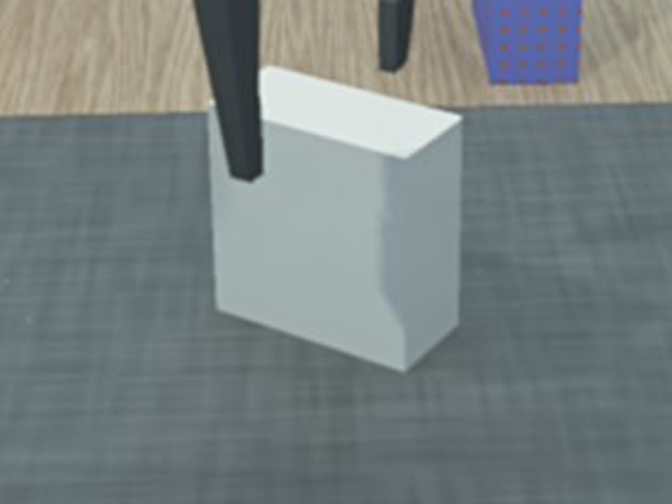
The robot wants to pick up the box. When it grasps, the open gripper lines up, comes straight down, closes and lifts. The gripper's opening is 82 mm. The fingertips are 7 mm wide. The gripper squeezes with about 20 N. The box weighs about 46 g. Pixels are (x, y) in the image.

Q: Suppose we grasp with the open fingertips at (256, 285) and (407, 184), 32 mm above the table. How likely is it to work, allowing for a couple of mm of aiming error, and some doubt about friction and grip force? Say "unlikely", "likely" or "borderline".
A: likely
